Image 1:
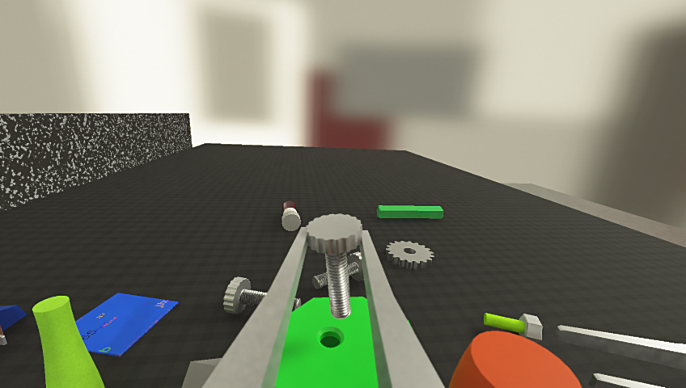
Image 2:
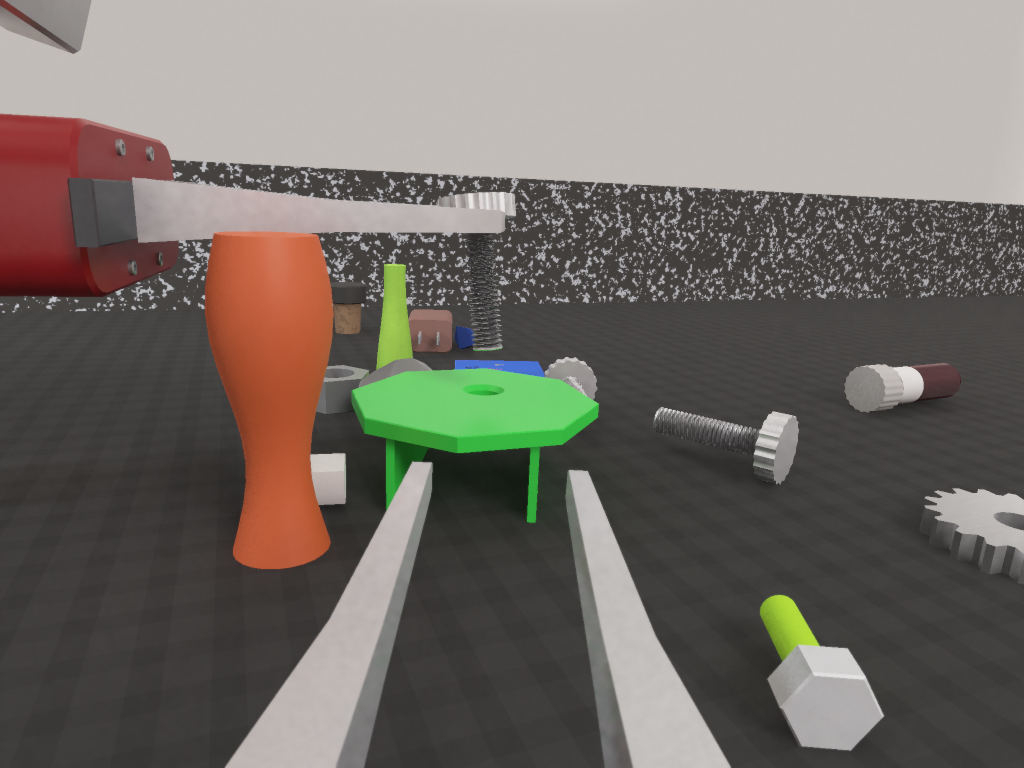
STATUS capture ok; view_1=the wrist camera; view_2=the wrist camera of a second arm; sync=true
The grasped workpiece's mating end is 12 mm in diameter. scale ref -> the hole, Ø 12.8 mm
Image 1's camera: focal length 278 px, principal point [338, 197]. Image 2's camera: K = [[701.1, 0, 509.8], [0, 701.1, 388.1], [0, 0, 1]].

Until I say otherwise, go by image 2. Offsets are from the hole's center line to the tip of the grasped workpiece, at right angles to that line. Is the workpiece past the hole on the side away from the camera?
No

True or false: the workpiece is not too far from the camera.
True

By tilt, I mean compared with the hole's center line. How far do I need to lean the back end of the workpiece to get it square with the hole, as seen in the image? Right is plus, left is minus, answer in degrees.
6°

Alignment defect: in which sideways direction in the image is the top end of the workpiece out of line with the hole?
Left

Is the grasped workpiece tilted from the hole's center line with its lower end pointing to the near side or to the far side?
Near side

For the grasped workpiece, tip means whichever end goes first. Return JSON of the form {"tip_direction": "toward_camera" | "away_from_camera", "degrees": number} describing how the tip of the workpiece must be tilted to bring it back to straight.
{"tip_direction": "away_from_camera", "degrees": 6}

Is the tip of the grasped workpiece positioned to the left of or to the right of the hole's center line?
Right
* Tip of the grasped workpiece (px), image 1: [340, 312]
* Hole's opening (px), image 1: [330, 336]
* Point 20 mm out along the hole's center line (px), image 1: [332, 308]
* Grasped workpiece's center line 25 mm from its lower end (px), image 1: [337, 277]
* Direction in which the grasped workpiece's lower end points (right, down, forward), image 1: [0.06, 0.93, 0.37]
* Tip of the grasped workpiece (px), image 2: [487, 349]
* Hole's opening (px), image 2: [483, 389]
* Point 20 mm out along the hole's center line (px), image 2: [484, 340]
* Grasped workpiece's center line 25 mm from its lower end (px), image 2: [482, 283]
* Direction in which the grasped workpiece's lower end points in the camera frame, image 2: [0.07, 0.98, 0.16]
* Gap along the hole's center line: 18 mm
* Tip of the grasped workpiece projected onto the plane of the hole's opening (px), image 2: [486, 393]
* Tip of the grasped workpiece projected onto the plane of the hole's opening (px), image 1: [339, 336]
